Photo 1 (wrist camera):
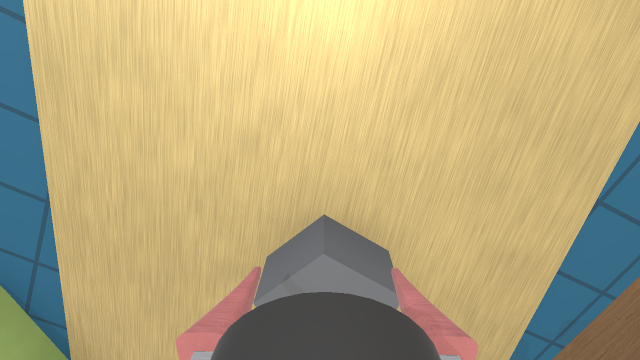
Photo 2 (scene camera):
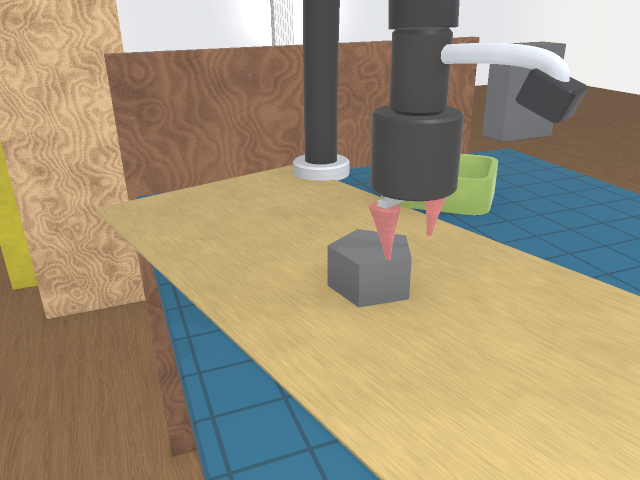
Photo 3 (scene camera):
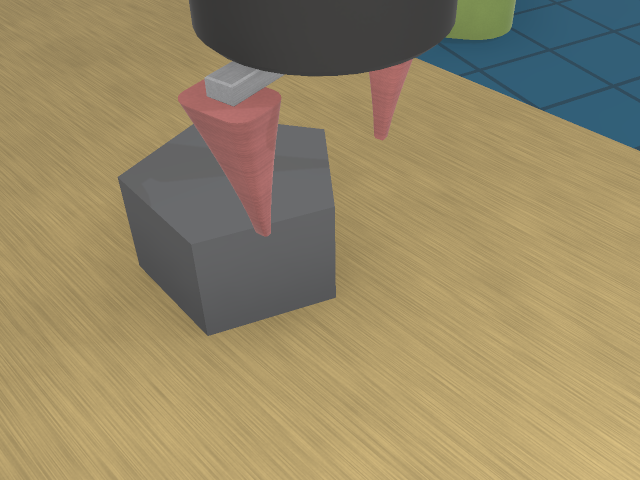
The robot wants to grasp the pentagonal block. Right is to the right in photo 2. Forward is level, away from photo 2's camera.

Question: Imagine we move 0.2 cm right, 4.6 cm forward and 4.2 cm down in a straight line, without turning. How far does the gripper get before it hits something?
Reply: About 2.1 cm
